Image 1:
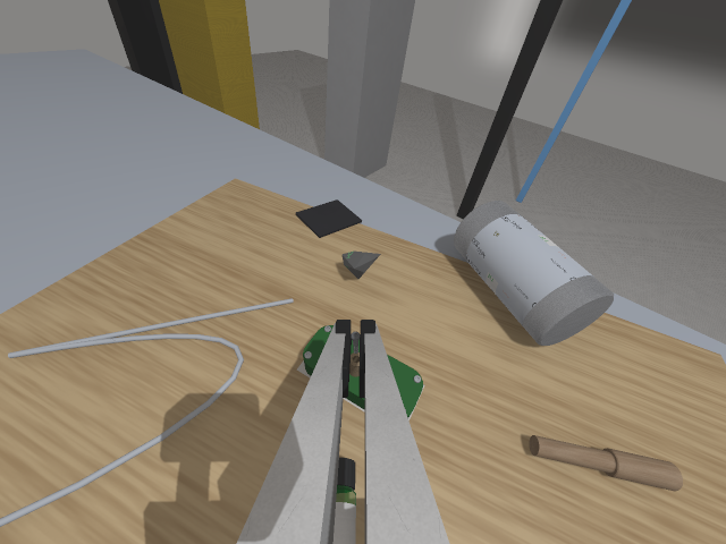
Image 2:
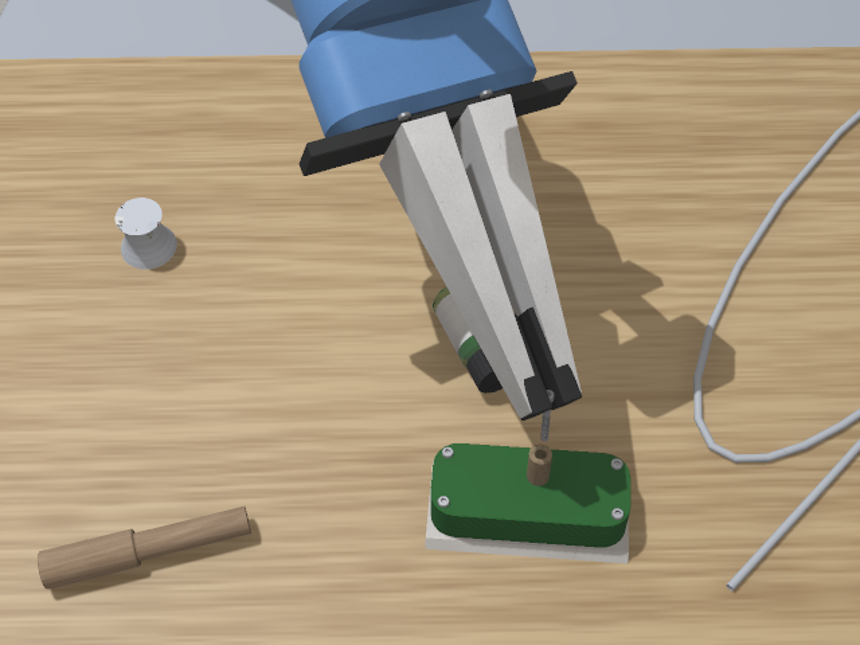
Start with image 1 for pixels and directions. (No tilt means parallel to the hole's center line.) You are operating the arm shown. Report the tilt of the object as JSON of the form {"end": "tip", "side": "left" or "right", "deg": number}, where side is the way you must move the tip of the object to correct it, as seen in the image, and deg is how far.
{"end": "tip", "side": "left", "deg": 2}

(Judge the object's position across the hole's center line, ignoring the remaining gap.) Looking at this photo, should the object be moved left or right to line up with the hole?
It should be moved right.

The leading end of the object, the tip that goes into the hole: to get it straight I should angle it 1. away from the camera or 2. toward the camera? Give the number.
2

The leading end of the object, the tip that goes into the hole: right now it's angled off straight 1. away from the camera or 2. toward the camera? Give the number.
1

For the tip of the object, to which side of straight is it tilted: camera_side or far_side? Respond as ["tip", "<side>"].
["tip", "far_side"]
